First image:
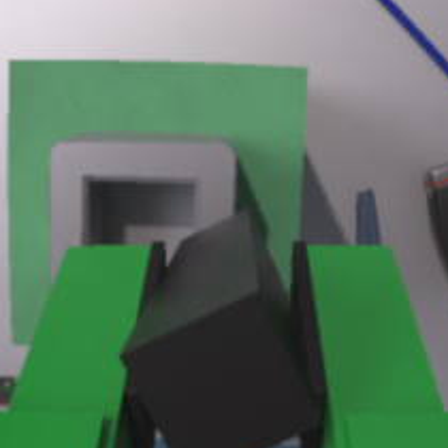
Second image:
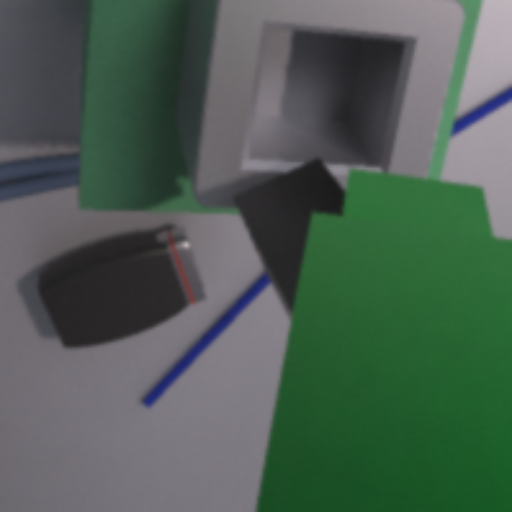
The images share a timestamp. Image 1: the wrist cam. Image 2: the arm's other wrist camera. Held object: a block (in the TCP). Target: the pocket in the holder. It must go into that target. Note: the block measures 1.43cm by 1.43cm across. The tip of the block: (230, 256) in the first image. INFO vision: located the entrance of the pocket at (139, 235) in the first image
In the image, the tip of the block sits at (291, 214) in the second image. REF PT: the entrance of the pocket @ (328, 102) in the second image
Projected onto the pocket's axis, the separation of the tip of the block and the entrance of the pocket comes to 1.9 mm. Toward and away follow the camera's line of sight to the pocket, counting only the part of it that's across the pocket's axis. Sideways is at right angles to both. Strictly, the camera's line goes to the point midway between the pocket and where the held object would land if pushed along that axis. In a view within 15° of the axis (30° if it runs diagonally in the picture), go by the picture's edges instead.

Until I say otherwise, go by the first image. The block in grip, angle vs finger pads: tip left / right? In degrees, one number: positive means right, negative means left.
0

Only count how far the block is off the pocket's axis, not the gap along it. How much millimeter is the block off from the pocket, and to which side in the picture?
17.8 mm to the right

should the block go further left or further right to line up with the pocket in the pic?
further left

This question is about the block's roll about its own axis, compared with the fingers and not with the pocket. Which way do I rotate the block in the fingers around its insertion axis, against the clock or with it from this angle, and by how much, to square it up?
With the clock, 26°

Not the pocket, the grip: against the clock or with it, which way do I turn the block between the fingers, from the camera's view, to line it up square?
with

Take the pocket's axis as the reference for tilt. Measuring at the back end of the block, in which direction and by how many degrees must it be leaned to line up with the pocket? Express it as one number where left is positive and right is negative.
-2°

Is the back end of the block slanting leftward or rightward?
It slants leftward.

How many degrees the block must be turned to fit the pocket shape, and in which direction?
28° clockwise

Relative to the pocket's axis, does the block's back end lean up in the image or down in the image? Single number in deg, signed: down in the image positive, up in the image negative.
-4

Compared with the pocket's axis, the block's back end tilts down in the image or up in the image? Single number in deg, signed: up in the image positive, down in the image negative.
4

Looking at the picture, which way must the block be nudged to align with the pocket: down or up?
Up

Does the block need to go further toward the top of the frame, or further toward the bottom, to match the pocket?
Further toward the top
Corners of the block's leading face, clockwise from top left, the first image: (181, 239), (248, 207), (279, 273), (213, 304)
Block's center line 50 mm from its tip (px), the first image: (226, 312)
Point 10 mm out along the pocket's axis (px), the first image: (135, 245)
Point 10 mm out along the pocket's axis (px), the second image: (343, 126)
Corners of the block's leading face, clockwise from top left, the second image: (231, 195), (318, 156), (347, 232), (264, 270)
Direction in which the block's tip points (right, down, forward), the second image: [-0.35, -0.55, 0.76]
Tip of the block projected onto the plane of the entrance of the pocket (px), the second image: (288, 209)
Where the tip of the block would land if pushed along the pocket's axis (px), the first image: (230, 254)
